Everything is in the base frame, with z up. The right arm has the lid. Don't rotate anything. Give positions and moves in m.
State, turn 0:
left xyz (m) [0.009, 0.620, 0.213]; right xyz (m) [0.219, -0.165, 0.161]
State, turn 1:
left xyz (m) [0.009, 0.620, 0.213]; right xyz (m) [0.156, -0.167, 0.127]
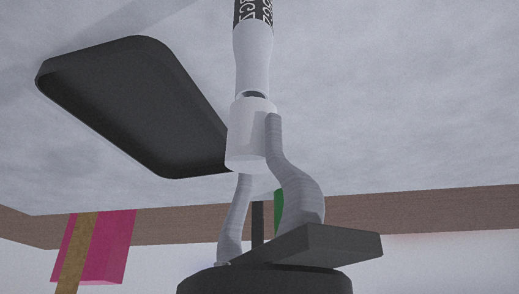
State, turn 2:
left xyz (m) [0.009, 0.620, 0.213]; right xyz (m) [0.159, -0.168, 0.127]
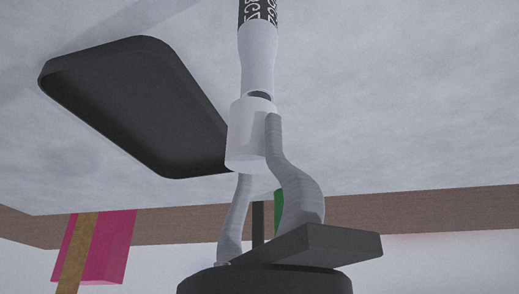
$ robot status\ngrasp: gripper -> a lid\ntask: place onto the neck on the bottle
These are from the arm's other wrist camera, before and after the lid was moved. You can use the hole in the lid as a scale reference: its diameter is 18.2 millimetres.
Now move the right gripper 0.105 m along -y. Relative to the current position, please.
[0.000, -0.105, 0.000]
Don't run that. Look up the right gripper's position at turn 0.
[0.219, -0.165, 0.161]
